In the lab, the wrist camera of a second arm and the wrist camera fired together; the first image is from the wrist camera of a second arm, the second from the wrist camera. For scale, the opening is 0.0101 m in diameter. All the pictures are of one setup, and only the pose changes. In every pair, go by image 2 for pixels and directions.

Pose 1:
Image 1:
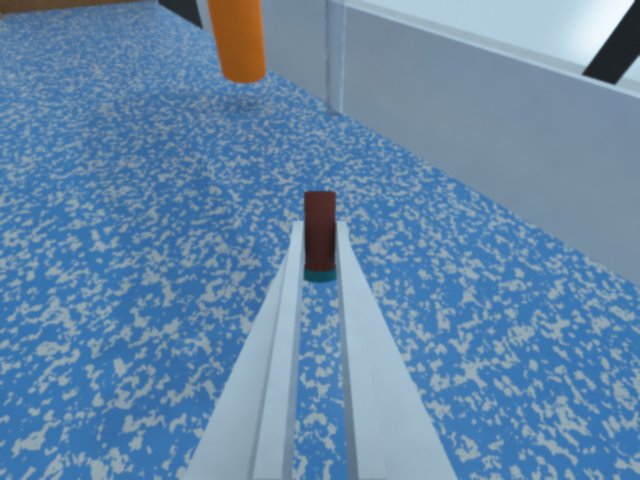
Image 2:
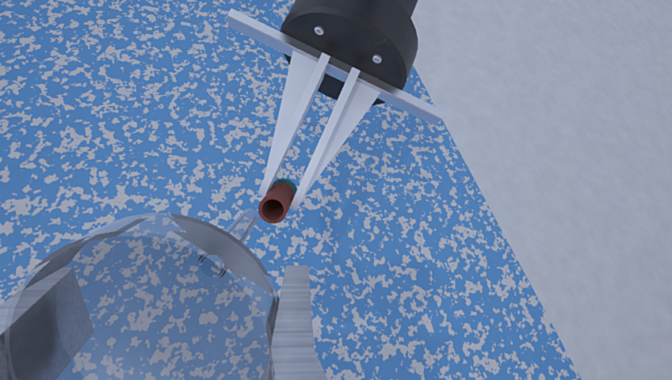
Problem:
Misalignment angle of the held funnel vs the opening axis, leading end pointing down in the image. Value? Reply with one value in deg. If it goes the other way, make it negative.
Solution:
-0.1
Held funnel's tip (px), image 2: [250, 216]
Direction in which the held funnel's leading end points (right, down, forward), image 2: [-0.03, -0.19, 0.98]

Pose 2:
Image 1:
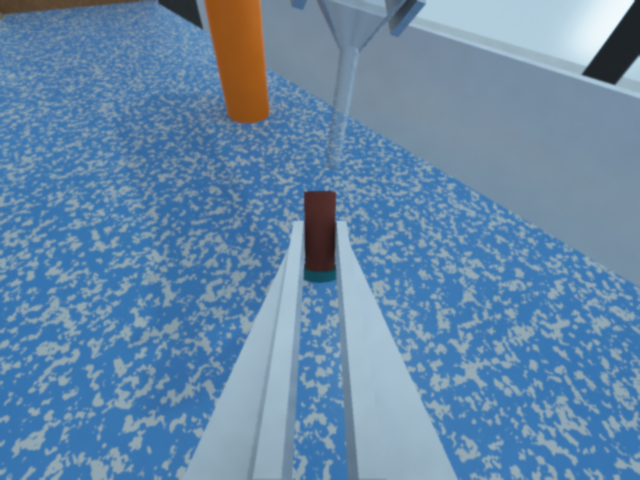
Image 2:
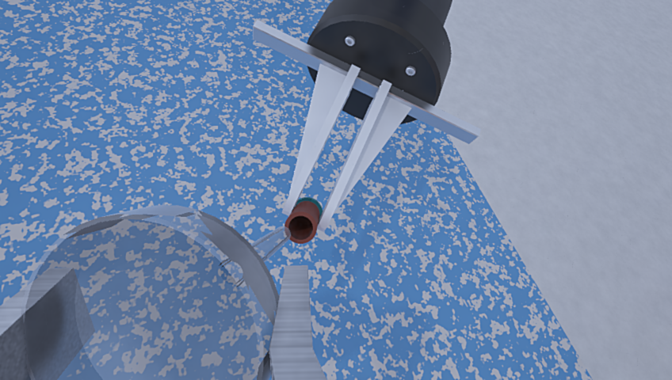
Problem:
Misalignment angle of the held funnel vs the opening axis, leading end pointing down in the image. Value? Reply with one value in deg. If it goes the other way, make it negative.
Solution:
0.0
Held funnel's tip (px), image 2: [282, 234]
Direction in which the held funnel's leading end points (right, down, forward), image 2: [0.14, -0.08, 0.99]

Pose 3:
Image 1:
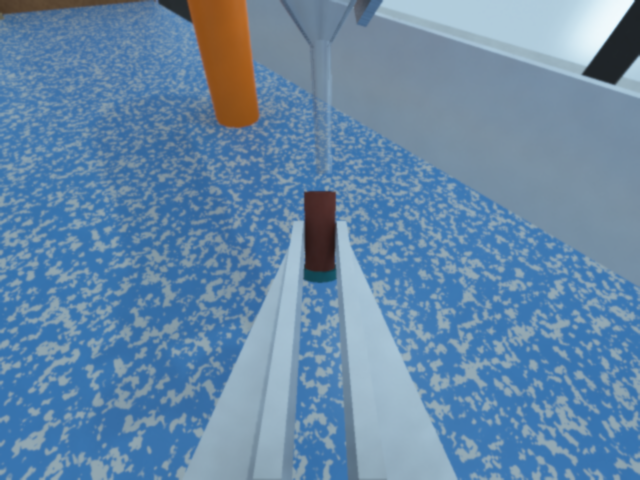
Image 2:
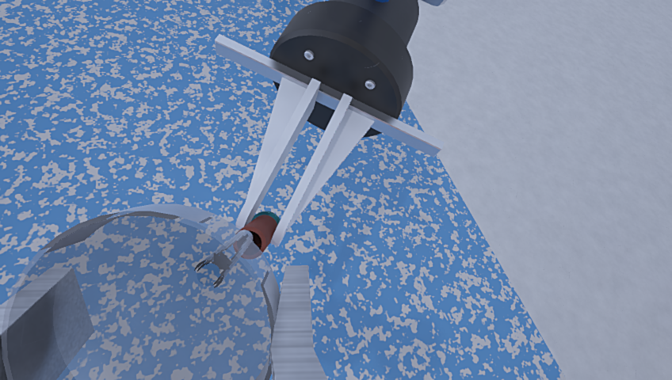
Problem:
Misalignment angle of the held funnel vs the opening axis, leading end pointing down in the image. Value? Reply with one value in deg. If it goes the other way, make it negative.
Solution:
0.0
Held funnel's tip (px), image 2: [244, 238]
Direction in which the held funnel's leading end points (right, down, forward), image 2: [-0.06, -0.06, 1.00]

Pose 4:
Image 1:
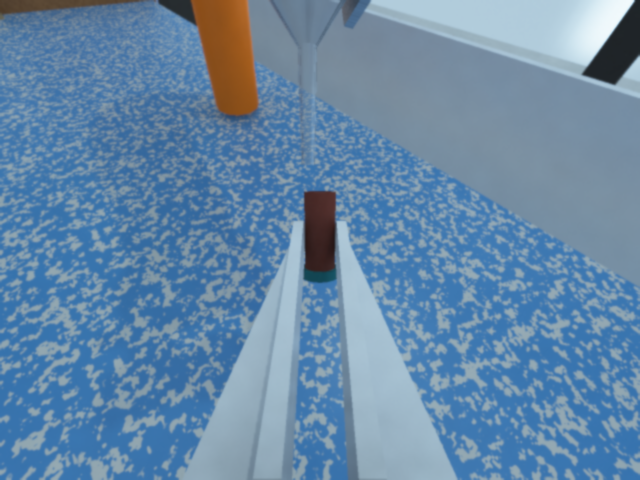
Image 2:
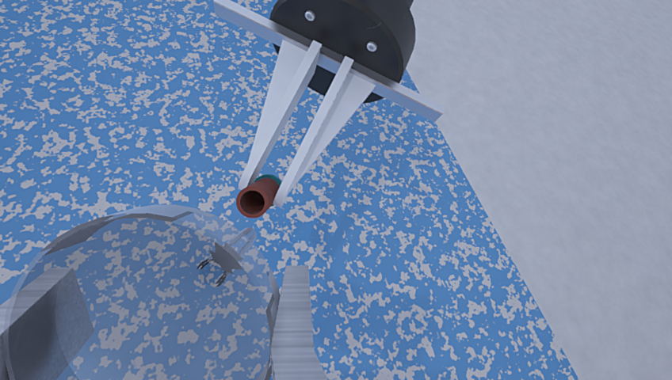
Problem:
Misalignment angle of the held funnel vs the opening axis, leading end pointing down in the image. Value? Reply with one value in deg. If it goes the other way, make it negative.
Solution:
2.7
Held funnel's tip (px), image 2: [248, 235]
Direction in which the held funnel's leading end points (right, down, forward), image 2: [-0.04, -0.07, 1.00]
